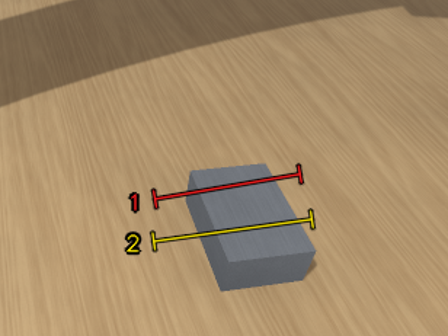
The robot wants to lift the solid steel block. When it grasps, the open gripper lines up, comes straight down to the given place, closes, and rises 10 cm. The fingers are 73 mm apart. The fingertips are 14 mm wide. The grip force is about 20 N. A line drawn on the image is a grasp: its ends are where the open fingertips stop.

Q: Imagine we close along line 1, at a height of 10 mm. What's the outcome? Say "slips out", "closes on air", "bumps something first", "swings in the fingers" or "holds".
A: holds
